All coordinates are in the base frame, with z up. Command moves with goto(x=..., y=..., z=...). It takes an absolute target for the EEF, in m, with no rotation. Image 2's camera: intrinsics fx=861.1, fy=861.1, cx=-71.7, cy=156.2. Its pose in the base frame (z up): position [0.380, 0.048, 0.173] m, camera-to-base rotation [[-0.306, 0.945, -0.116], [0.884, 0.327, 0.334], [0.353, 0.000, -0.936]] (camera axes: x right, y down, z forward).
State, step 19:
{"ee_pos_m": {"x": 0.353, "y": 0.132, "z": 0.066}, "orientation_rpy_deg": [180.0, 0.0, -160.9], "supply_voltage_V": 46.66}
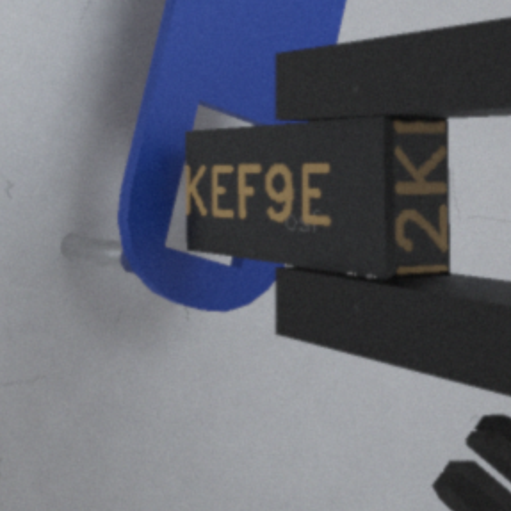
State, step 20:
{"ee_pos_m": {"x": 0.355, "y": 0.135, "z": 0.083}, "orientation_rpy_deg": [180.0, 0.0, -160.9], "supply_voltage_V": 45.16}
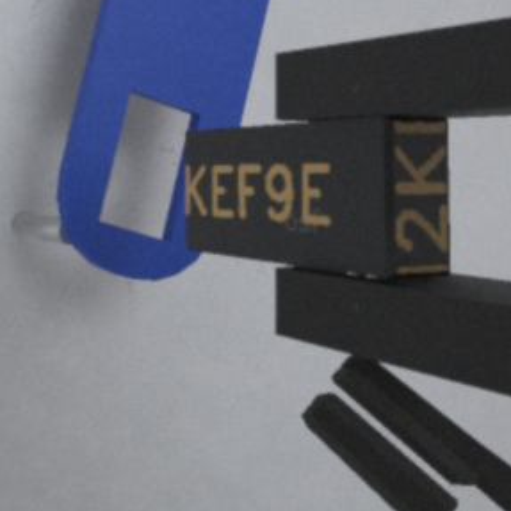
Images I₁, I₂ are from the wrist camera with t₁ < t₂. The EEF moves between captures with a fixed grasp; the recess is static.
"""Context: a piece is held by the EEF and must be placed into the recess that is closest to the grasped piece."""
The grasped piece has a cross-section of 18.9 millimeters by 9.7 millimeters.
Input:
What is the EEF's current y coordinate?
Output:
0.135 m
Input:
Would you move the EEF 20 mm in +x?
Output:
goto(x=0.375, y=0.135, z=0.083)
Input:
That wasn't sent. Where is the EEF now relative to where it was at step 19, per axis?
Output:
{"x": 0.002, "y": 0.003, "z": 0.017}
